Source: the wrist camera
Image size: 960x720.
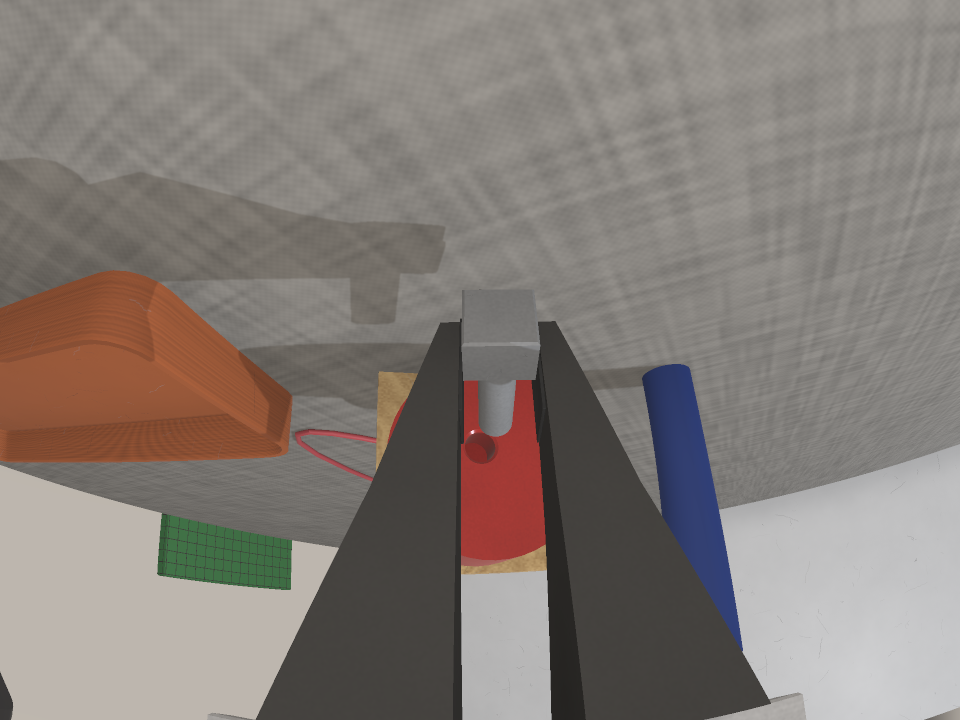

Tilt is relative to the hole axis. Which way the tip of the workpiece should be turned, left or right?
It should be turned to the left.
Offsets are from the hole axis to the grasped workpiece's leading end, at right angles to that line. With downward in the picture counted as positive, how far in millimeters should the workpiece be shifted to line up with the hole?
+1.3 mm
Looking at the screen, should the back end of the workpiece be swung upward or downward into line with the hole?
downward
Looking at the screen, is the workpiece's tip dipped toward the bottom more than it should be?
Yes
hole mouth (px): (480, 446)
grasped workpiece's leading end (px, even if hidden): (495, 423)
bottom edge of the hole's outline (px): (480, 461)
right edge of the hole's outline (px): (495, 447)
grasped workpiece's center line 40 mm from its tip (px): (499, 325)
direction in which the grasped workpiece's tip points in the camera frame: [0.00, 0.60, 0.80]
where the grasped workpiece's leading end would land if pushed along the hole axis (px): (481, 442)
